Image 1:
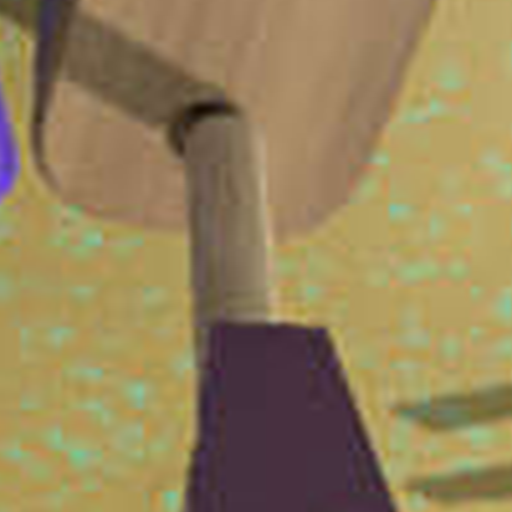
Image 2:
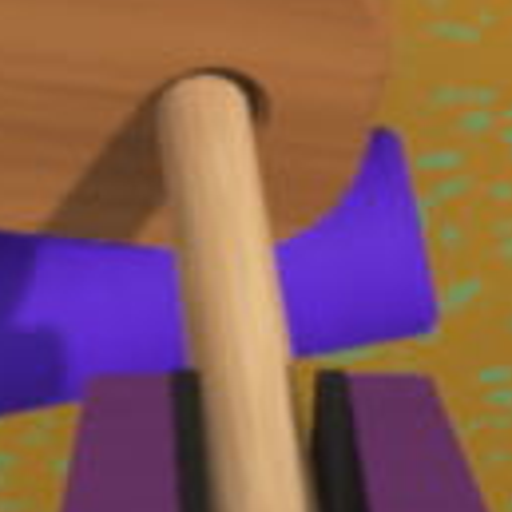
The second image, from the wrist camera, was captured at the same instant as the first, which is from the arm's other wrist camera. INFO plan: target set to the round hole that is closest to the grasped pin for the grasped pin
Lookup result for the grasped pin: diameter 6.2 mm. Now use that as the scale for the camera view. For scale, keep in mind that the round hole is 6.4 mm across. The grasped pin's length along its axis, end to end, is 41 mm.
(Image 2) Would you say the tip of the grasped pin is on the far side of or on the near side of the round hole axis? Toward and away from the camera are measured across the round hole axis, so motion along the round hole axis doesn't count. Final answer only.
Near side
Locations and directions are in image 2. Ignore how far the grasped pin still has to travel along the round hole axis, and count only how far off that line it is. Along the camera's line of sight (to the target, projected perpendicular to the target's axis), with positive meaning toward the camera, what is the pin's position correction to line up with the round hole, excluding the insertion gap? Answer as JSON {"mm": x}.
{"mm": -1.5}
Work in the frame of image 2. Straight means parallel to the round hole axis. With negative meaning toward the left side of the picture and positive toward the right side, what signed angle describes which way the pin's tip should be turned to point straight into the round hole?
+2°
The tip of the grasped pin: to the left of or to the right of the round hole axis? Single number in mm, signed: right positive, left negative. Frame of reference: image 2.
-0.7
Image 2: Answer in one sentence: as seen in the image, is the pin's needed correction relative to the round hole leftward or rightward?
Its needed correction is rightward.
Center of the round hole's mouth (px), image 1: (203, 138)
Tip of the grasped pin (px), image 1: (223, 144)
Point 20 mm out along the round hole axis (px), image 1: (214, 311)
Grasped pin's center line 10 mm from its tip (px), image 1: (229, 231)
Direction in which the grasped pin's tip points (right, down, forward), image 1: [0.01, -0.60, 0.80]
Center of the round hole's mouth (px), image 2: (212, 112)
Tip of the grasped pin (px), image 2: (201, 111)
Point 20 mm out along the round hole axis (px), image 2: (231, 322)
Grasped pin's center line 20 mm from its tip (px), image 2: (234, 324)
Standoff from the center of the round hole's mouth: 1.7 mm
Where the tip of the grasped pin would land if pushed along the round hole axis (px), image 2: (200, 96)
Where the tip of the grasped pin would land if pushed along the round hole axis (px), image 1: (222, 130)
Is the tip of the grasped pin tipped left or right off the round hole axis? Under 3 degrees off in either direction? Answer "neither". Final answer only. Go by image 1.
neither
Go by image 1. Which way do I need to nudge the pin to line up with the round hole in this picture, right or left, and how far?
Left, 1.6 mm
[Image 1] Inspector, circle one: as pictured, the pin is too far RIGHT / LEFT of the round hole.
Right
